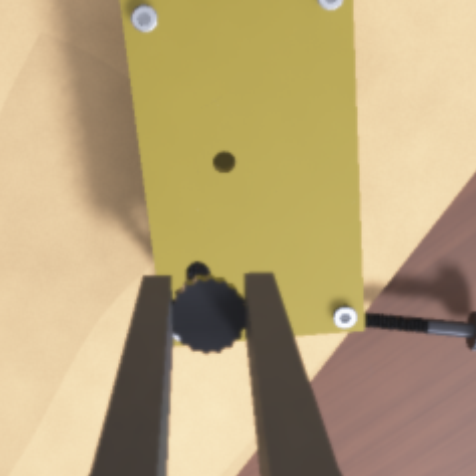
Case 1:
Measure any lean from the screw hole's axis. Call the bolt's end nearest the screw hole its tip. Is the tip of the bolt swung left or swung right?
It's swung left.

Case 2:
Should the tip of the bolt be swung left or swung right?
It should be swung right.

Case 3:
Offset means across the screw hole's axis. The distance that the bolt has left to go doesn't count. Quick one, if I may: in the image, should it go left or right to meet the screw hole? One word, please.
right

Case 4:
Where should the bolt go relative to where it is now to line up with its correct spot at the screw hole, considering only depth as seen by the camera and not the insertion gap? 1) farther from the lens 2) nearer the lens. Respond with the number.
2

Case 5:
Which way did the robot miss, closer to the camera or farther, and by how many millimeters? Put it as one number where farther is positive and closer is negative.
+1.8 mm

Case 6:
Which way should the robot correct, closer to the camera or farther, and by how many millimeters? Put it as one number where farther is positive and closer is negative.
-1.8 mm

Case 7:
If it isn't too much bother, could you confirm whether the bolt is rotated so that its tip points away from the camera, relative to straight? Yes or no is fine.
Yes

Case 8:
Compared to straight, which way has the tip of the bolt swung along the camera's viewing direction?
Away from the camera

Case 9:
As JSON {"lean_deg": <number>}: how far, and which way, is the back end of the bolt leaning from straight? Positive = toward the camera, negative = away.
{"lean_deg": 14}
